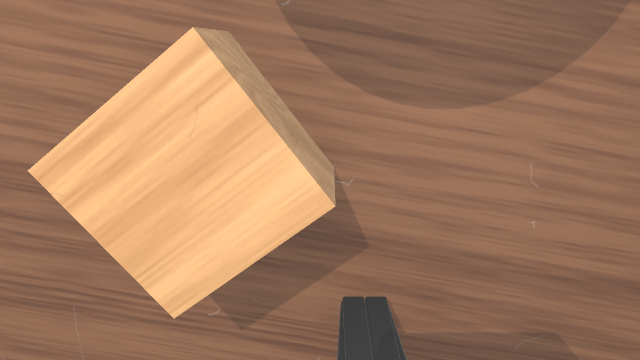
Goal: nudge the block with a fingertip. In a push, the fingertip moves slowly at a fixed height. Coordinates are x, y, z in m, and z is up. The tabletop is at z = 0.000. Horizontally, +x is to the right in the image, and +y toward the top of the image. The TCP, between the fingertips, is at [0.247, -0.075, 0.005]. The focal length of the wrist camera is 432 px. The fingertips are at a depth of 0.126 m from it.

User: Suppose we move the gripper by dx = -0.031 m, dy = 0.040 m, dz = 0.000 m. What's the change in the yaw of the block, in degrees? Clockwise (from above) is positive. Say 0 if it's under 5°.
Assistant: 0
